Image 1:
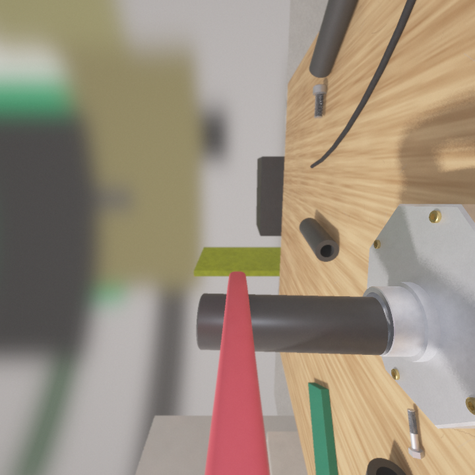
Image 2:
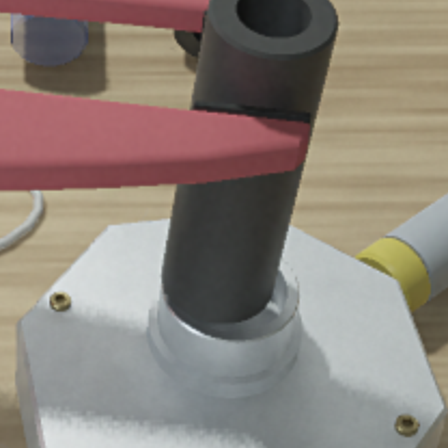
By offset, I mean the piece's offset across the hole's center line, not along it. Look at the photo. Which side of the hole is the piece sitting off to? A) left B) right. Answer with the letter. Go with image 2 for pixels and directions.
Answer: A
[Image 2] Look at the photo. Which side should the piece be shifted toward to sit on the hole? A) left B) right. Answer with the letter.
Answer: B
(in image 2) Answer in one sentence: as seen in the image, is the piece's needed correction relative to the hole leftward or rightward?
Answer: Its needed correction is rightward.
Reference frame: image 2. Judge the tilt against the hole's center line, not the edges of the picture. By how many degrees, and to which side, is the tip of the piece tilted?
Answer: 3° to the left
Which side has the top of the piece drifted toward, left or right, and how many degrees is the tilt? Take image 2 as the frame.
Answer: Right, 3°
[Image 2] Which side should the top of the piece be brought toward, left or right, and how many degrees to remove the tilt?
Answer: Left, 3°
